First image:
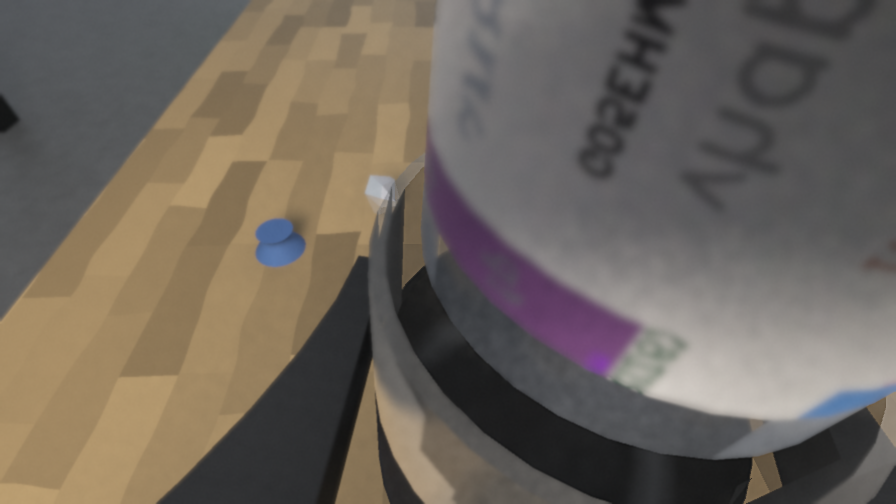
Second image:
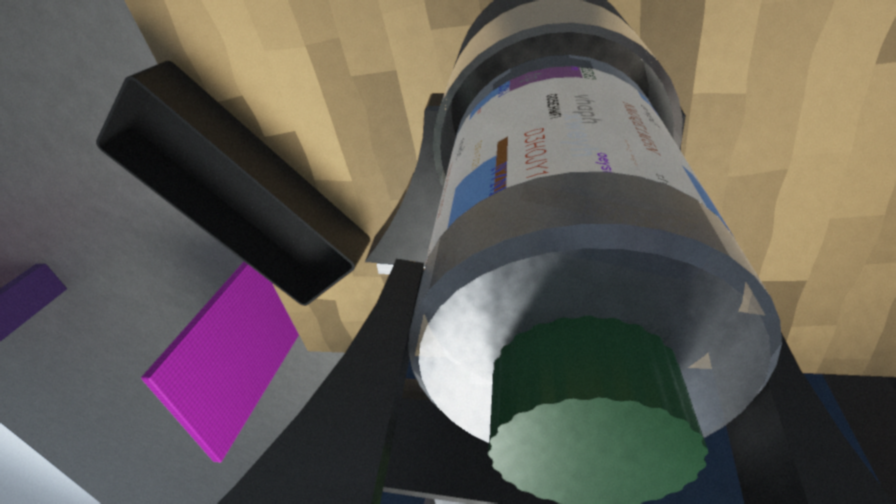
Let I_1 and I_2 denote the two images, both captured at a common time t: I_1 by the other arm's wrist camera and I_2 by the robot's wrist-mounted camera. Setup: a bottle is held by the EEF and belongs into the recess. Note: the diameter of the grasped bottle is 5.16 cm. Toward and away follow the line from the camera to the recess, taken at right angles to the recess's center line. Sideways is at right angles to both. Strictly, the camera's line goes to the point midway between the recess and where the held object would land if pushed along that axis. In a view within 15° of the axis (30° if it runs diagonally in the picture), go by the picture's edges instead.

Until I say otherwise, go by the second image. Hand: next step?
It's lined up and straight, so slide it straight in.
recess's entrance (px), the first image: [620, 254]
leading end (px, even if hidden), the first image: [622, 251]
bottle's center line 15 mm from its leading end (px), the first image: [676, 154]
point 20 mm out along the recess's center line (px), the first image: [696, 118]
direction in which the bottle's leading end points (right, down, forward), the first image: [-0.09, 0.68, 0.73]
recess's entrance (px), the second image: [551, 153]
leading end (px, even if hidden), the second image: [552, 154]
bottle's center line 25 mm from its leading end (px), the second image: [558, 205]
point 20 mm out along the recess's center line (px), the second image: [557, 192]
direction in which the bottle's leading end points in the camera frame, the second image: [0.12, -0.61, 0.78]
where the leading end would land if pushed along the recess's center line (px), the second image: [551, 153]
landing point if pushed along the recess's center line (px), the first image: [620, 254]
